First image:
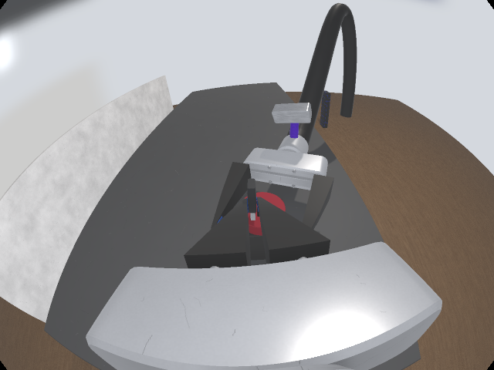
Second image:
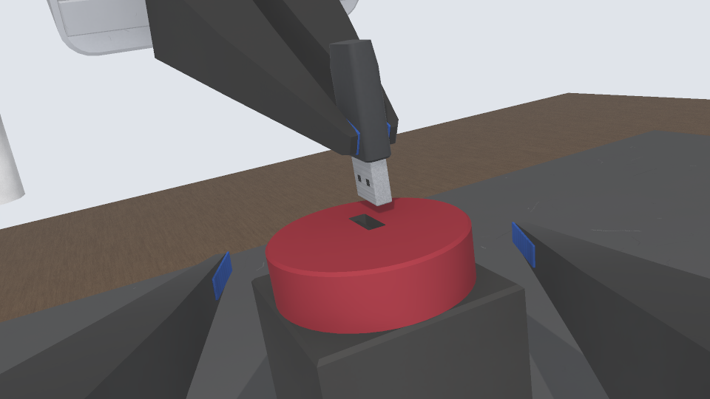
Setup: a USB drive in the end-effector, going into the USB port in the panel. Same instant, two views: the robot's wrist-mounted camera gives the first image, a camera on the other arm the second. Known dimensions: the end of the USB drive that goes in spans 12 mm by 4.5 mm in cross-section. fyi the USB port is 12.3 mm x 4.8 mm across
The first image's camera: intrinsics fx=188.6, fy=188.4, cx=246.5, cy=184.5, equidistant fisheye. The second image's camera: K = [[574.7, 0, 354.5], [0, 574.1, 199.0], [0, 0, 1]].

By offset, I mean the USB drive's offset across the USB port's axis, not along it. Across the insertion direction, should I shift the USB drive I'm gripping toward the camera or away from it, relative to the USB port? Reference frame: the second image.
I should shift it toward the camera.

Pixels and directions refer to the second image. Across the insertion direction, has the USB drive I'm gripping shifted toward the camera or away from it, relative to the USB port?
It has shifted away from the camera.

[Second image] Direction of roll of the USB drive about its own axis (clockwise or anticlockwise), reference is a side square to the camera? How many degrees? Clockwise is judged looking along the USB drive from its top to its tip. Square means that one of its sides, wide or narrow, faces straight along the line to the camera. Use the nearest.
23° anticlockwise

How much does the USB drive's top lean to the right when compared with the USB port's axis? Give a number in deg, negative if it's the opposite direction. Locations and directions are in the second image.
-1

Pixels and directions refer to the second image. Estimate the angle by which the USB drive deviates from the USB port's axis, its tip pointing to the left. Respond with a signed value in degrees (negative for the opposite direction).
-1

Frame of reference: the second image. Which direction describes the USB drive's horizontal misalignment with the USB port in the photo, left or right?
Right

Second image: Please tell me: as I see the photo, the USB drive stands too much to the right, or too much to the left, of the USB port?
Too much to the right

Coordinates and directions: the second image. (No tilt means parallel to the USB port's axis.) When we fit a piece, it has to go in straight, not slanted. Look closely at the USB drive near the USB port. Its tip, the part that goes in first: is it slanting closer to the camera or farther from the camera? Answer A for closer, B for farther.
B

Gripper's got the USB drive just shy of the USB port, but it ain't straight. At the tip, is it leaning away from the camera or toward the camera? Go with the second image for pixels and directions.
Away
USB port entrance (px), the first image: [259, 211]
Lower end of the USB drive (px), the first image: [253, 215]
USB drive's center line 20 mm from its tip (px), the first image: [252, 201]
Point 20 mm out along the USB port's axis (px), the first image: [258, 197]
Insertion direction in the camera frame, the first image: [0.09, 0.75, 0.65]
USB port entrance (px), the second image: [366, 221]
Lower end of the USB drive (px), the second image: [374, 198]
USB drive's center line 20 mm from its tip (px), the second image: [362, 124]
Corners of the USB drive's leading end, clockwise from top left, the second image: [357, 195], [372, 191], [392, 201], [377, 206]
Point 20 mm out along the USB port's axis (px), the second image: [354, 143]
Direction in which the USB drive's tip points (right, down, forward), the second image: [0.16, 0.93, 0.33]
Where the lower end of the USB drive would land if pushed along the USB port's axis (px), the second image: [376, 209]
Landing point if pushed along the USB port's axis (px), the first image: [253, 217]

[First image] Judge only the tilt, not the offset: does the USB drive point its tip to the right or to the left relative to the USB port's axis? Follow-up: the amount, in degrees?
2° left

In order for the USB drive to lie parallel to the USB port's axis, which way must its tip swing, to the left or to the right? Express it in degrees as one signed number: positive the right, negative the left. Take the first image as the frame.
2
